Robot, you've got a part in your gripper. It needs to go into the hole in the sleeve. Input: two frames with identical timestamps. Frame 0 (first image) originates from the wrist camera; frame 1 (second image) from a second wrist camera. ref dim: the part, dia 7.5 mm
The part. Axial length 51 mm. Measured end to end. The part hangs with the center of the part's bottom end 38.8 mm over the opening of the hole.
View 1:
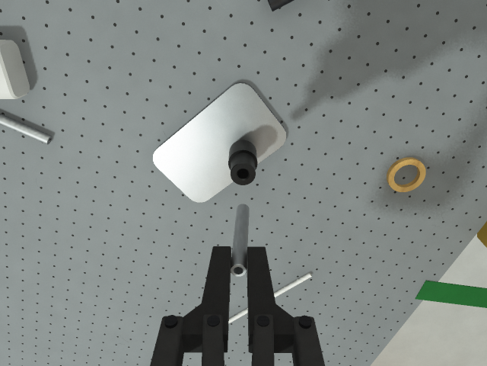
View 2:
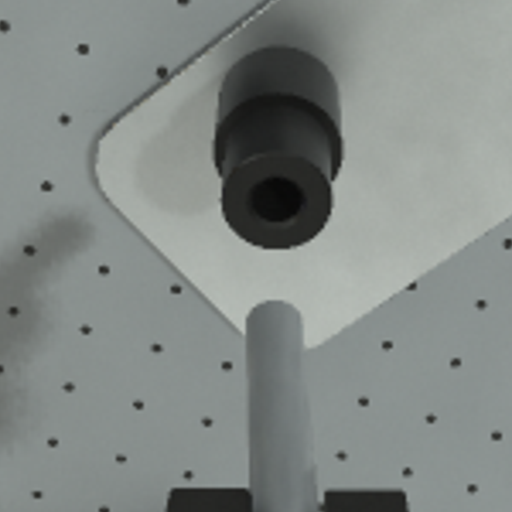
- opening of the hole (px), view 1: (243, 174)
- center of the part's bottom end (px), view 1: (242, 209)
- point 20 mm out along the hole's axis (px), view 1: (243, 189)
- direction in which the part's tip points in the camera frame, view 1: [0.03, -0.49, 0.87]
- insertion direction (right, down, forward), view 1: [-0.01, -0.49, 0.87]
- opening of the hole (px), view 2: (276, 202)
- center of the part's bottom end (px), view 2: (274, 324)
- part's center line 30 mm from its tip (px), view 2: (282, 469)
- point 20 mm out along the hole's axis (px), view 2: (274, 269)
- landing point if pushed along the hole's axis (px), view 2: (277, 185)
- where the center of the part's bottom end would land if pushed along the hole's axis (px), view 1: (242, 178)
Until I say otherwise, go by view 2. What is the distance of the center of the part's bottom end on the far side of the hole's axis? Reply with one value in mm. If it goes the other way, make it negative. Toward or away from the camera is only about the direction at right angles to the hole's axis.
-3.0
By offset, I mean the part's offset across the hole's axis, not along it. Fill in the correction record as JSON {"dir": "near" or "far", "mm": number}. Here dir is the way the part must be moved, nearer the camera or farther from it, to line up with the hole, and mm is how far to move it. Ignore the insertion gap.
{"dir": "far", "mm": 3.0}
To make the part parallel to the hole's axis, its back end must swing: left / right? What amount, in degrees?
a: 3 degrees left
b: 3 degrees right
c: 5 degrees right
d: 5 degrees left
a
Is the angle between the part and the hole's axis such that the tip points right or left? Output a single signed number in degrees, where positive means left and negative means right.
3
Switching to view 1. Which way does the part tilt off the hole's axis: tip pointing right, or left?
right
